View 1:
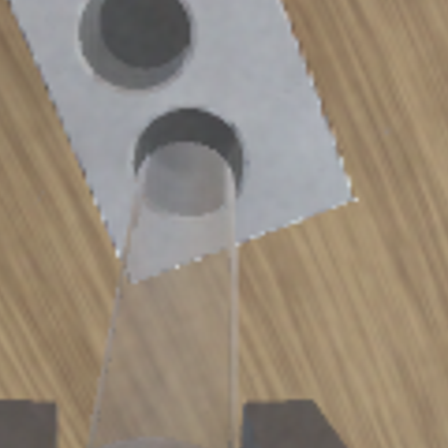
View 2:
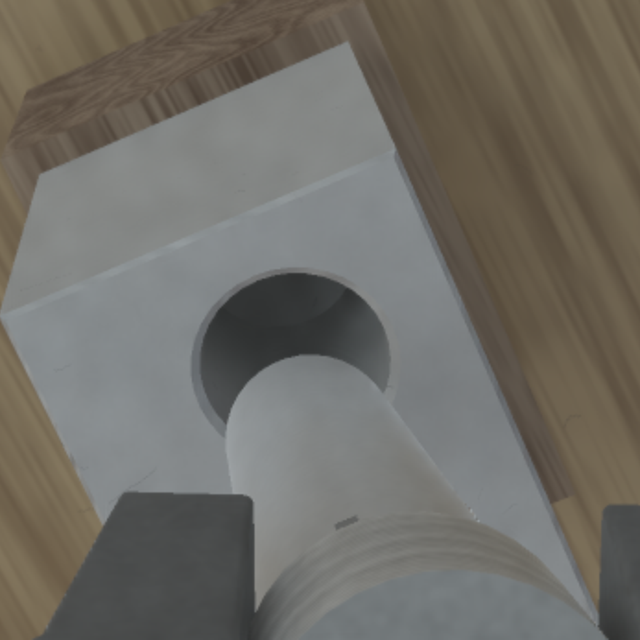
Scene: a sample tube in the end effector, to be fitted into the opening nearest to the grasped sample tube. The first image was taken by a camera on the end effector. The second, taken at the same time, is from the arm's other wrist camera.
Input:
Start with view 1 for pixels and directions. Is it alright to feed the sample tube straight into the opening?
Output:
Not yet. Tilt the sample tube's back end 14.2° toward the top of the picture, pivoting on its tip. Then slide it straight in.
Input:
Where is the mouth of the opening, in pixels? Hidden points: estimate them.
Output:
(188, 164)
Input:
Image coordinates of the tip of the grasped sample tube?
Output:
(185, 184)
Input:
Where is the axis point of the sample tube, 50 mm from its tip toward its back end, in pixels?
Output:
(168, 377)
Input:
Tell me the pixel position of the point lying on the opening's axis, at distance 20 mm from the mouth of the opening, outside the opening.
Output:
(186, 189)
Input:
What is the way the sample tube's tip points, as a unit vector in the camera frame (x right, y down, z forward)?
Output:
[0.20, -0.45, 0.87]
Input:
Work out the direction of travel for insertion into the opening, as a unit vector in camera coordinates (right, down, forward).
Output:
[0.20, -0.21, 0.96]
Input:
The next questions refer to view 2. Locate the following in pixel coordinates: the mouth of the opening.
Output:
(295, 366)
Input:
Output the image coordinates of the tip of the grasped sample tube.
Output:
(310, 438)
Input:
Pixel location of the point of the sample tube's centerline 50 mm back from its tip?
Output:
(371, 583)
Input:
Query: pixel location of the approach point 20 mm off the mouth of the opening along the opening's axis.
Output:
(309, 450)
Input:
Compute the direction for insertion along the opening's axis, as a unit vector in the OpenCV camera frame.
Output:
[0.01, -0.23, 0.97]
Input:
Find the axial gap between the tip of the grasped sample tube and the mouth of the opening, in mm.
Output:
17 mm
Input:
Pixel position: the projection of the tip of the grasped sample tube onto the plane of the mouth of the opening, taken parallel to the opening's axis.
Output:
(298, 368)
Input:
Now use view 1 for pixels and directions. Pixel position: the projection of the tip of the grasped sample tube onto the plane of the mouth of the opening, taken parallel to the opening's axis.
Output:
(186, 163)
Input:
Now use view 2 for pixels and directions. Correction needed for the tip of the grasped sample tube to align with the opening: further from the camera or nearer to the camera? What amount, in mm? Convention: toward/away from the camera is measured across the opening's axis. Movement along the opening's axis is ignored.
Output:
0 mm
